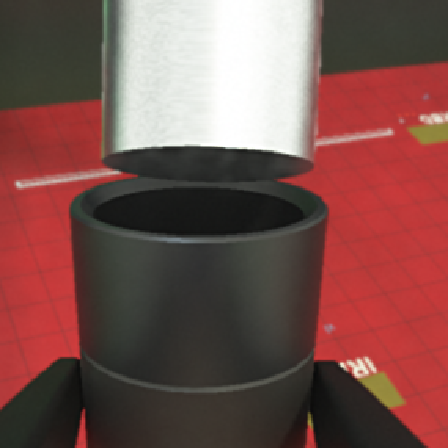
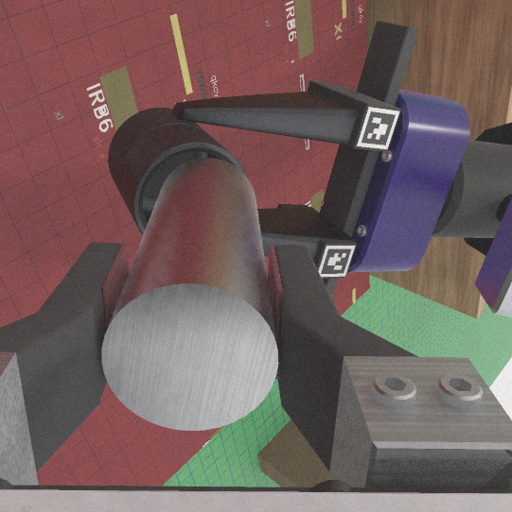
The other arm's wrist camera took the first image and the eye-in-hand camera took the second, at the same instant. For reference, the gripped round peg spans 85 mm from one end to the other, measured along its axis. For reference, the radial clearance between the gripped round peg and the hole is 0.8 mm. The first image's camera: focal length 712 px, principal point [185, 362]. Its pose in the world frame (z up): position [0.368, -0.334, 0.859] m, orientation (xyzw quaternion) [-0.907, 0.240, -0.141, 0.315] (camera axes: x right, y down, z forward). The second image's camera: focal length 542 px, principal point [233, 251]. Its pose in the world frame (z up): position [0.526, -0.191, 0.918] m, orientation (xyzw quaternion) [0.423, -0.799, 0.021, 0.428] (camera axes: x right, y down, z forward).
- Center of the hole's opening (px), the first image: [198, 200]
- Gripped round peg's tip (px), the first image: [207, 166]
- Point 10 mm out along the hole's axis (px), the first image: [199, 133]
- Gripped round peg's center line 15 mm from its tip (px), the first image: [210, 60]
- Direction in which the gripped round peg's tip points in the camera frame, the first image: [-0.03, 0.99, 0.10]
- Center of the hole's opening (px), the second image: [193, 201]
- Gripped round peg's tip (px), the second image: [207, 205]
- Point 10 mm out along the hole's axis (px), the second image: [202, 213]
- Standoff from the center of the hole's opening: 6 mm
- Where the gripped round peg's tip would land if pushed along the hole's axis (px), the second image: [201, 198]
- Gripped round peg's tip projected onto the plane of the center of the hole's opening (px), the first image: [207, 205]
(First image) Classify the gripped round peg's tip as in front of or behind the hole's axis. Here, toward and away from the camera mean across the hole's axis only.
In front
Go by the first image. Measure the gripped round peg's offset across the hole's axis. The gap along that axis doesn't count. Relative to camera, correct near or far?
Far
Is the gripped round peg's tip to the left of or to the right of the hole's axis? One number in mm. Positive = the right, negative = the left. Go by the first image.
1
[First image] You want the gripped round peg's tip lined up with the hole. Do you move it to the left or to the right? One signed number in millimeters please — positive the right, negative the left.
-1
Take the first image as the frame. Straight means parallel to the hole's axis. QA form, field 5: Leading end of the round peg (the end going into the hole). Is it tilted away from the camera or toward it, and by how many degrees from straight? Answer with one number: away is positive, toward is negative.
-21°
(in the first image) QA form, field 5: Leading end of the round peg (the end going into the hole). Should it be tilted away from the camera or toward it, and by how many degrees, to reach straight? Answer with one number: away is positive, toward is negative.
21°
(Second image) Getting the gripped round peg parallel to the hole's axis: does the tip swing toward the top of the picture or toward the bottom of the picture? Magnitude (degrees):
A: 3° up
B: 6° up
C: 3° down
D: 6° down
B
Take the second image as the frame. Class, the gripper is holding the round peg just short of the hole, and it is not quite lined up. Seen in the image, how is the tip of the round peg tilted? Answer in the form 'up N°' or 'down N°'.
down 6°
